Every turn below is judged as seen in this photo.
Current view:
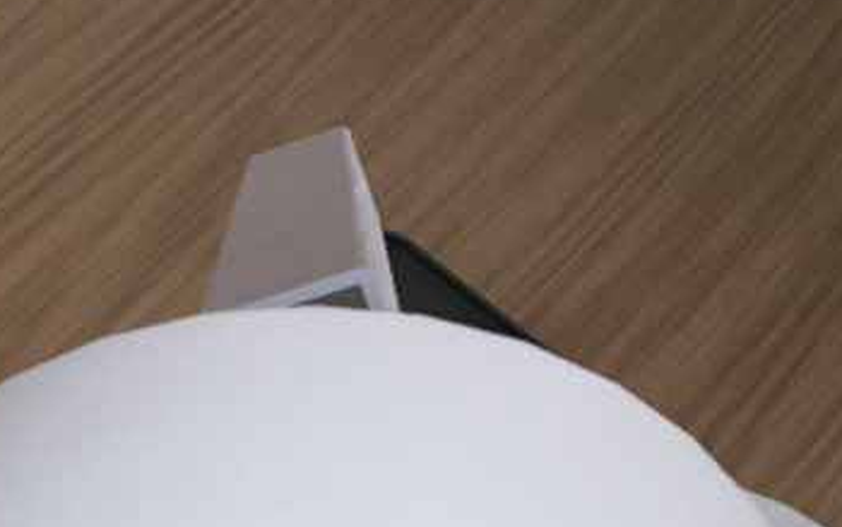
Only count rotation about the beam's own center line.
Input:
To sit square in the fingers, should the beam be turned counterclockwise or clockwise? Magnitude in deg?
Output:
19.2° clockwise
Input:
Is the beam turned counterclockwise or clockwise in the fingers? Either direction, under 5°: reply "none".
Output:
counterclockwise
